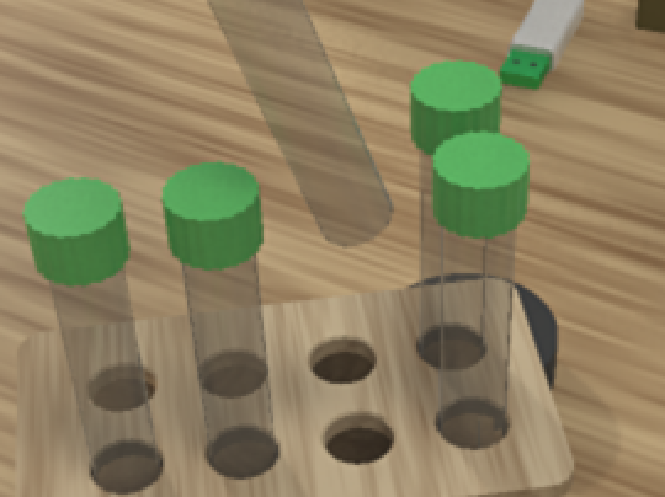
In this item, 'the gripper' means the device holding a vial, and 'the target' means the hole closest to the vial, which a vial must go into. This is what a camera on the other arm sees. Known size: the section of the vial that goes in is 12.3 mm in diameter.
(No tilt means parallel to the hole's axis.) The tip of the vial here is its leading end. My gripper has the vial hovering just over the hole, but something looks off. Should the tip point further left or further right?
Further left.
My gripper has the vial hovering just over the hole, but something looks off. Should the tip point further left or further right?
Further left.
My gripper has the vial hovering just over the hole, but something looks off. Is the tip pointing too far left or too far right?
Too far right.
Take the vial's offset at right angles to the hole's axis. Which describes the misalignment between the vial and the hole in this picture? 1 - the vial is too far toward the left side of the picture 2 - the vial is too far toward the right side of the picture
2
